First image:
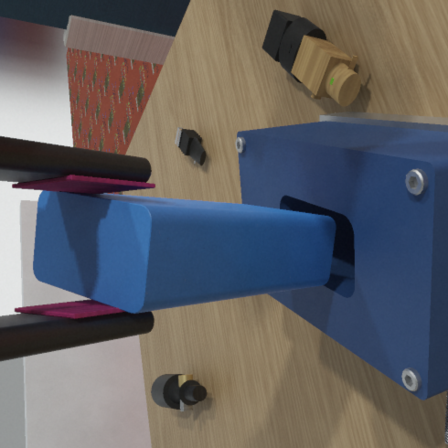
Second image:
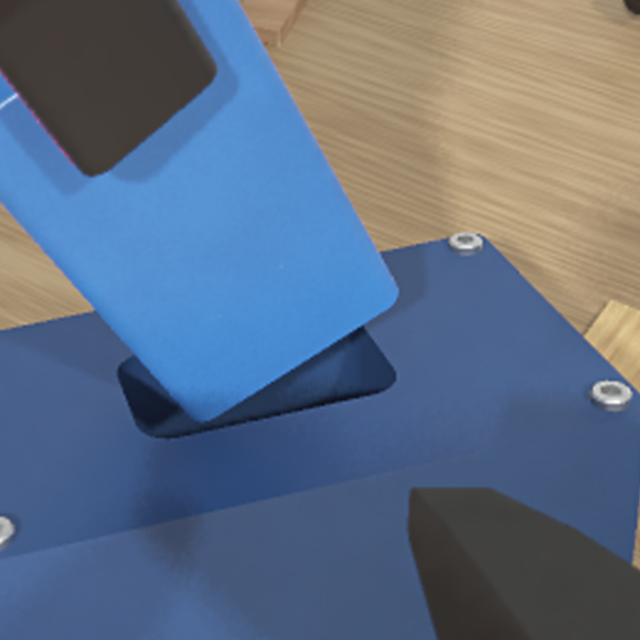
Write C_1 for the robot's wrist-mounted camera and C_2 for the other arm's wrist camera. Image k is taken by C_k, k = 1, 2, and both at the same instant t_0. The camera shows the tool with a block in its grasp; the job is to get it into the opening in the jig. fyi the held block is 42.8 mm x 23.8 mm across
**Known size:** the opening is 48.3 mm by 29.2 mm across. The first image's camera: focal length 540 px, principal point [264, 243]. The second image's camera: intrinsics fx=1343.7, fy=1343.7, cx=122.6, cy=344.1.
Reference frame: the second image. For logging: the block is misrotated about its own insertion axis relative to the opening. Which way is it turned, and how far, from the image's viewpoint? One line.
counterclockwise 3 degrees
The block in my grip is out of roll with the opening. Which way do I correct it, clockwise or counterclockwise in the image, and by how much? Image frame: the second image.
Clockwise, by 3°.
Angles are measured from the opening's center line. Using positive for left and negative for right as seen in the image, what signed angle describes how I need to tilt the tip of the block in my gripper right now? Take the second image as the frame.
20°
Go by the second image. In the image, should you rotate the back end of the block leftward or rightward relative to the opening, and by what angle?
Rightward, 20°
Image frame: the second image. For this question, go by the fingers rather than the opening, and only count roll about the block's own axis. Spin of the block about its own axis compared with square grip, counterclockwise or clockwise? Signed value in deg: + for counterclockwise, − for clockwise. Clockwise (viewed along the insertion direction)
-10
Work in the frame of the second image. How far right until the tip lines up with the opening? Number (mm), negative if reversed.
-4.2
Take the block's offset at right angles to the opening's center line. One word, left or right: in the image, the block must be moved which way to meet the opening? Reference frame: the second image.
left
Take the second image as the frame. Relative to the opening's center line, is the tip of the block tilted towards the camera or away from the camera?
away
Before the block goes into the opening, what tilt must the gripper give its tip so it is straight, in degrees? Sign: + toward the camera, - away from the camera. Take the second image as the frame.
+23°
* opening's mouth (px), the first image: [313, 243]
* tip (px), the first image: [280, 242]
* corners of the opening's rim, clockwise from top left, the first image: [278, 192], [354, 218], [355, 303], [282, 262]
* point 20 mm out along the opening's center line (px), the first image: [264, 254]
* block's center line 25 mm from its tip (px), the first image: [236, 243]
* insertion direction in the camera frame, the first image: [0.88, -0.20, 0.43]
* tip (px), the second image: [272, 319]
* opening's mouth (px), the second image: [253, 372]
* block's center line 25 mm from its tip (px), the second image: [217, 241]
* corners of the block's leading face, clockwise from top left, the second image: [150, 339], [346, 213], [406, 297], [196, 429]
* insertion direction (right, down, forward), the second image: [0.11, 0.84, 0.53]
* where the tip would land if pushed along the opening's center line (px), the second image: [276, 372]
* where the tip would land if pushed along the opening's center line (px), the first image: [307, 236]
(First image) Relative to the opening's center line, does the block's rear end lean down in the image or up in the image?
up
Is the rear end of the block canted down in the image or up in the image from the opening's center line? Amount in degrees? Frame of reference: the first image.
6° up
